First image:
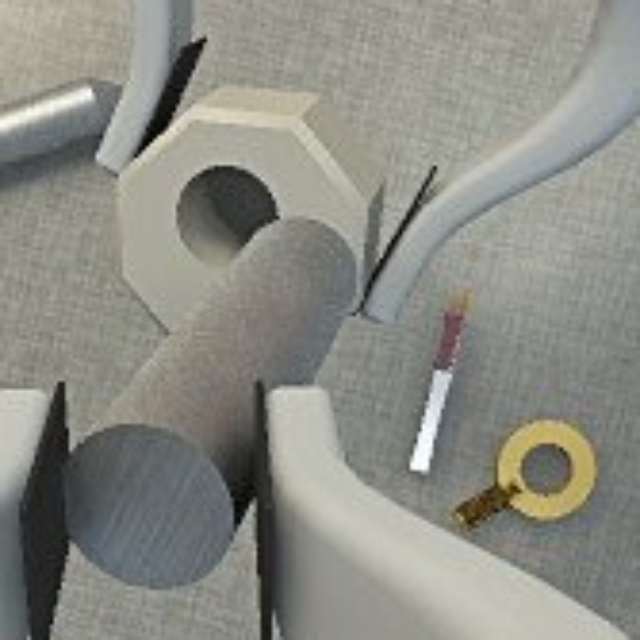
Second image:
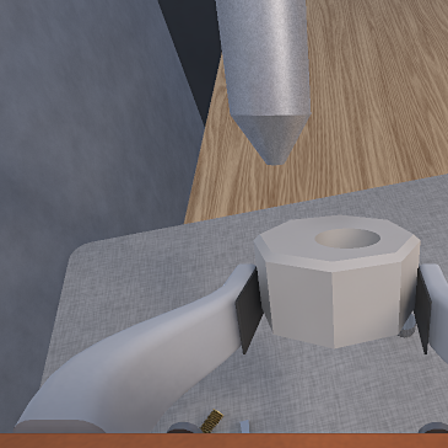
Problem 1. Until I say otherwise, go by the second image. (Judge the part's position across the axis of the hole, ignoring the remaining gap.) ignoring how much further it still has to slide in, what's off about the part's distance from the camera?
it's too close
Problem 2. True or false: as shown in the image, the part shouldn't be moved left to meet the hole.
True
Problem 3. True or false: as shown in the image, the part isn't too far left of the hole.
False
